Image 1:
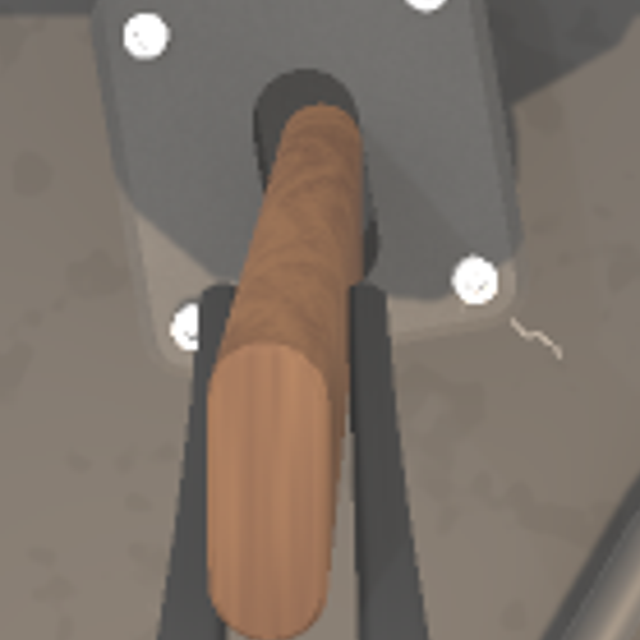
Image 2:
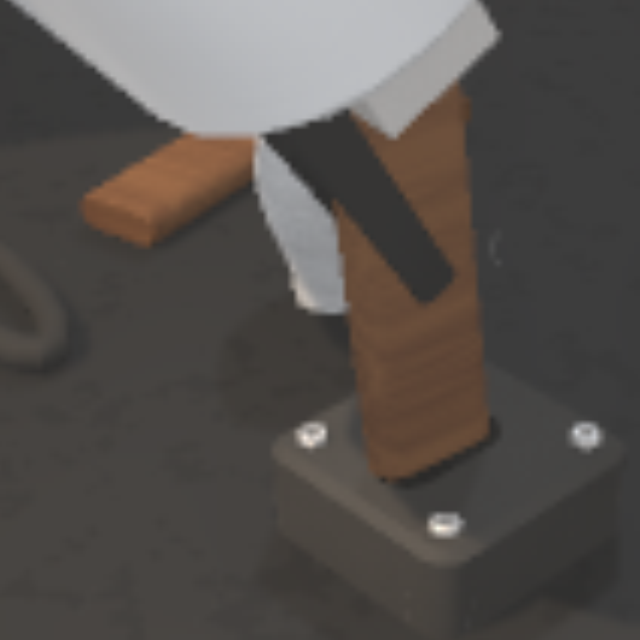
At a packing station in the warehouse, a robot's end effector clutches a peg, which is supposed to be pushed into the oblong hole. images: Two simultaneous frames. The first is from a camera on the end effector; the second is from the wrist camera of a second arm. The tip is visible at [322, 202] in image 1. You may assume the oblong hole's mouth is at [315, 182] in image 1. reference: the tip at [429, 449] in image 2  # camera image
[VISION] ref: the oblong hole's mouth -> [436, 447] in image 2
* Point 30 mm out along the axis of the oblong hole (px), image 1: [320, 277]
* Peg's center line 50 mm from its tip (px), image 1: [277, 440]
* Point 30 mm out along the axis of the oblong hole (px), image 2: [437, 267]
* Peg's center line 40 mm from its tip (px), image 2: [402, 198]
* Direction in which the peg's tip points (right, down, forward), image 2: [0.08, 0.80, 0.59]
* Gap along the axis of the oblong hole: 0.8 mm
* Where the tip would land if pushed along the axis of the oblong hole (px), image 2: [429, 453]
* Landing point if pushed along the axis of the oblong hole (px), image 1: [322, 200]

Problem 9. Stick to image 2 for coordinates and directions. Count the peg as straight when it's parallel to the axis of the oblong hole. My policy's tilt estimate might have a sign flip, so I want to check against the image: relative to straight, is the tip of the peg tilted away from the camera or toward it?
The tip is tilted toward the camera.

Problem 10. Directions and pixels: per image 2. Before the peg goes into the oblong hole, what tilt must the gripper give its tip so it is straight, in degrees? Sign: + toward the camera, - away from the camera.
-1.7°

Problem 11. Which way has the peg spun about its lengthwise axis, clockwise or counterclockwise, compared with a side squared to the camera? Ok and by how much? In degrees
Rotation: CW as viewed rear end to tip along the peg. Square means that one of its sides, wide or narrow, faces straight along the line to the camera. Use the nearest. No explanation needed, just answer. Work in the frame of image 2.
Counterclockwise, 30.7°

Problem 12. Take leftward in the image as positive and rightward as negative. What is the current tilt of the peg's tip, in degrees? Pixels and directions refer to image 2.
-5.2°

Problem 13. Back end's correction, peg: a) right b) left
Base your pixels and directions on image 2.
a

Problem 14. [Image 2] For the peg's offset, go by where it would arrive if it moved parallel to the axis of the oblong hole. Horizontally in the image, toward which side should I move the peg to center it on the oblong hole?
The right.

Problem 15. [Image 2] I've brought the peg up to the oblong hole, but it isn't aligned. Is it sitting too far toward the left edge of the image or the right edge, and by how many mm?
The left edge, 1.1 mm

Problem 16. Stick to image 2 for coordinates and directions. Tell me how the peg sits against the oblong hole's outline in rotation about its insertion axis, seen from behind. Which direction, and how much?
Clockwise, 9.6 degrees

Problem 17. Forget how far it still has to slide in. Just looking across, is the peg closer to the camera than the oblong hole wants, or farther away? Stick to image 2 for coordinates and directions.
closer

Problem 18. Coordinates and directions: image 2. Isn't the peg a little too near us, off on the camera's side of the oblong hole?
Yes

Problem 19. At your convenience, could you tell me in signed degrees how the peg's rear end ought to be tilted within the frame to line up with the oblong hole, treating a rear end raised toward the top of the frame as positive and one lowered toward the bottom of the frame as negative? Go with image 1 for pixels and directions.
+3.3°

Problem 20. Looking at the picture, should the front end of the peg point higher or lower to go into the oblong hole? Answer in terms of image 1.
lower

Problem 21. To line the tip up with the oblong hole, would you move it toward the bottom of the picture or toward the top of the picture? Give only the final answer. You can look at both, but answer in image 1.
Up

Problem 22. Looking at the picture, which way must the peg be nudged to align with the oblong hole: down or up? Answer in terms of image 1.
Up
